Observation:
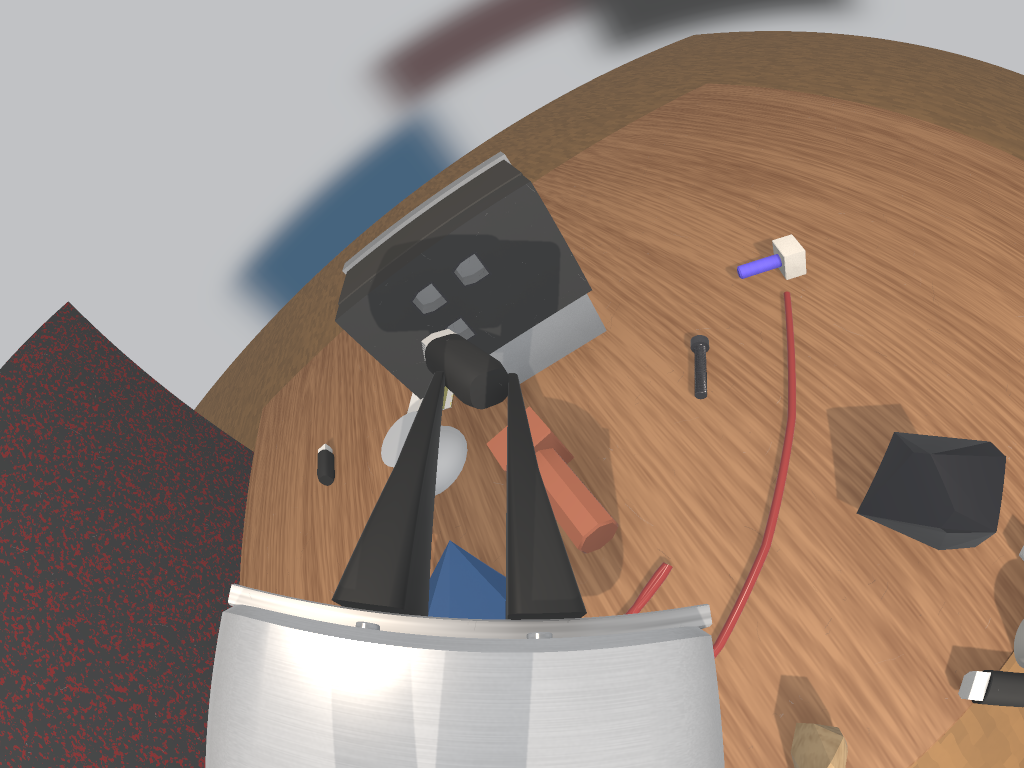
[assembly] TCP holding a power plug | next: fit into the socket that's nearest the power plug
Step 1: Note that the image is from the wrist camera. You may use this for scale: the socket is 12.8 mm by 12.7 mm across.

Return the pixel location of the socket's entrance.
(428, 300)
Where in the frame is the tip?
(436, 346)
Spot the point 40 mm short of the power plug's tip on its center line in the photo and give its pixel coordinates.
(482, 382)
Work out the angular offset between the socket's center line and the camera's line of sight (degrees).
28 degrees
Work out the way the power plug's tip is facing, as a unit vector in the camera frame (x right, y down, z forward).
[-0.55, -0.38, 0.75]
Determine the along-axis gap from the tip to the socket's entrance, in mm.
35.4 mm
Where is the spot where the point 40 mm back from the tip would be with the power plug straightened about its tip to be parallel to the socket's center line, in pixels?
(446, 413)
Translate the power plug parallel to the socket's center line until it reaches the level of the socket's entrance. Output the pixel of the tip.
(431, 305)
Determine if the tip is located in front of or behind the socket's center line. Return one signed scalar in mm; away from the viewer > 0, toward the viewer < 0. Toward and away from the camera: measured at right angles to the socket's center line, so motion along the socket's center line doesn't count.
2.9
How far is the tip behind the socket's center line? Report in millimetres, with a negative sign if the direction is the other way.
2.9
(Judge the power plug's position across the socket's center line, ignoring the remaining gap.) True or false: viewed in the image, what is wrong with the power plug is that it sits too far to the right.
True
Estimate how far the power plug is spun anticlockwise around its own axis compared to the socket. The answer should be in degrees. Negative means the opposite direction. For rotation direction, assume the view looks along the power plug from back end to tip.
-32
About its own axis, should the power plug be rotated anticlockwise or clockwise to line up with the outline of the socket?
anticlockwise
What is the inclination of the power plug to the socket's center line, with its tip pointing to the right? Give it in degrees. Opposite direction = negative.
-19
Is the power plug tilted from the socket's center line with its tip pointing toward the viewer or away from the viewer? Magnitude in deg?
away, 13 degrees
